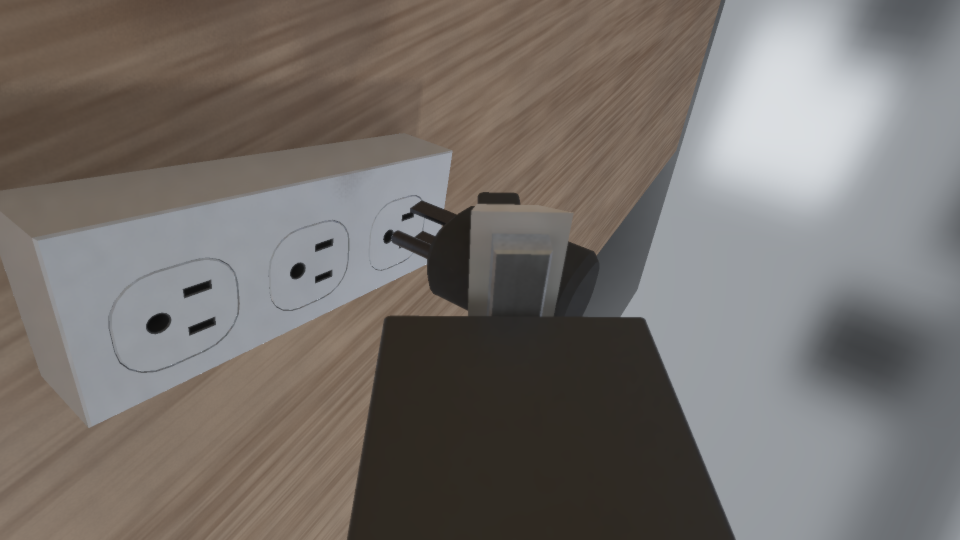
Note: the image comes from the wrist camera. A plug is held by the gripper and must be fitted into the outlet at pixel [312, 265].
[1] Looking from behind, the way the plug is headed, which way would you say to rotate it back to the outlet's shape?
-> Clockwise.
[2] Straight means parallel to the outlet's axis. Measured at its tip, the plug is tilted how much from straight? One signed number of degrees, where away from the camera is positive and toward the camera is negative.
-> -2°
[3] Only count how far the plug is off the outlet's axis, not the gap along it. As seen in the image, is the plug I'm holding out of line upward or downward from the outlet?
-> upward
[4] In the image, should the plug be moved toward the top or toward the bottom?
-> Bottom
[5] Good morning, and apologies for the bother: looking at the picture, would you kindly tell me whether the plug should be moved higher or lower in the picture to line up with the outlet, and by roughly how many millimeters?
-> Lower, by 26.1 mm
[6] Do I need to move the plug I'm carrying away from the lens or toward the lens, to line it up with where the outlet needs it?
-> I need to move it toward the lens.
